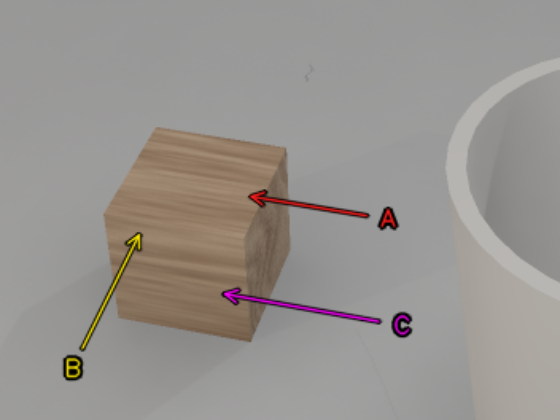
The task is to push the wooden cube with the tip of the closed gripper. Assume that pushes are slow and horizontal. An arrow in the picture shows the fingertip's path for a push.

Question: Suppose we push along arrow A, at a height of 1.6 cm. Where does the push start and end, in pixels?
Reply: From (366, 215) to (251, 196)

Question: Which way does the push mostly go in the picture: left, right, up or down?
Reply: left

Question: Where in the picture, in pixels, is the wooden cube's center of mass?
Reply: (202, 232)

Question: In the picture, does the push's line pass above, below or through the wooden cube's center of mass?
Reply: Above it

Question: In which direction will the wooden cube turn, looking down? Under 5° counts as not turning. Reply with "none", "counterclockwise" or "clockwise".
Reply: counterclockwise
